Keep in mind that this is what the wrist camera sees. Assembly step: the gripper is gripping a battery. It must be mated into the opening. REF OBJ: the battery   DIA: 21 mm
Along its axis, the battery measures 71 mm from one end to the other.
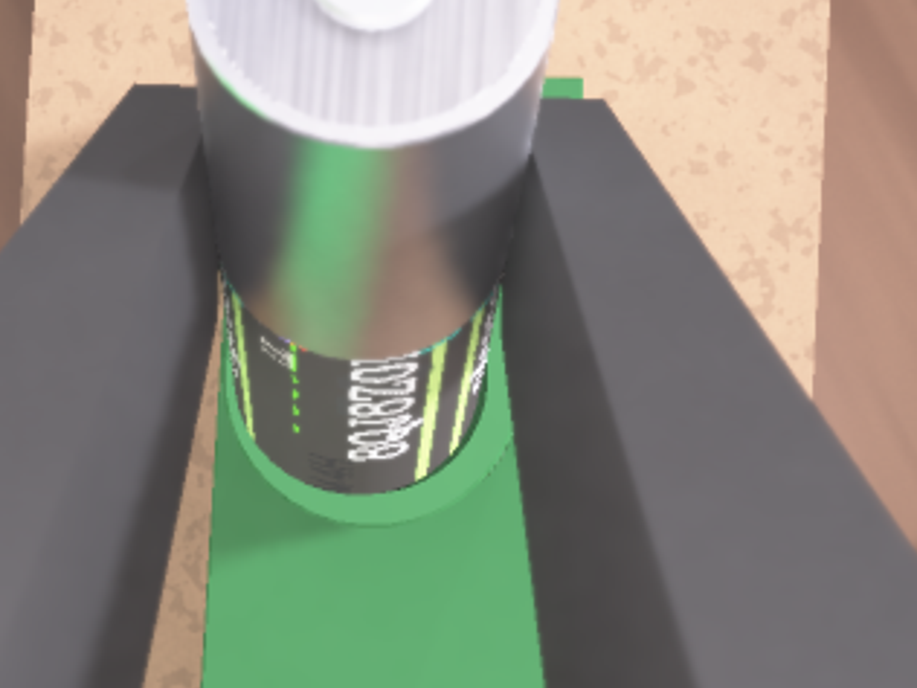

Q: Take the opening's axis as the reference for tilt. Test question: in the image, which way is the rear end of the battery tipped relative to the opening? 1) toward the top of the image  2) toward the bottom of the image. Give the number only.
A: 1

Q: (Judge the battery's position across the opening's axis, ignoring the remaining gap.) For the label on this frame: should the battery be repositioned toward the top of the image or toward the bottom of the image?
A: Top

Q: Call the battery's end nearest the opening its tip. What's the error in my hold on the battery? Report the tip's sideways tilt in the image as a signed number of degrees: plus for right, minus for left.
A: -5°

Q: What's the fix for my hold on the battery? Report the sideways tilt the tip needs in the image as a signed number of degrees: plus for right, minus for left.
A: 5°

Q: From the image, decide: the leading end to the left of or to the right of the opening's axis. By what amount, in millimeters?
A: Right, 0.6 mm

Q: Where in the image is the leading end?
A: [356, 378]

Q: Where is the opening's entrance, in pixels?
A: [371, 377]

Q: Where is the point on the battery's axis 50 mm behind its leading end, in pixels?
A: [366, 128]

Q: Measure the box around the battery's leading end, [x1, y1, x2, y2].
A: [234, 265, 478, 495]

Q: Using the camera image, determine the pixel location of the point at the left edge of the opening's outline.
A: [255, 377]

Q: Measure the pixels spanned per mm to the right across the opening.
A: 10.1

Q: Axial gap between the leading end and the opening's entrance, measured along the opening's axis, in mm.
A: Can't tell exactly when looking along the axis: about 21 to 43 mm. A look from the side would settle it.

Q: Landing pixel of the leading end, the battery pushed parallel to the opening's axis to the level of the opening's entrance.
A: [377, 388]

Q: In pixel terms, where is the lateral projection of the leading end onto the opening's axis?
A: [349, 365]
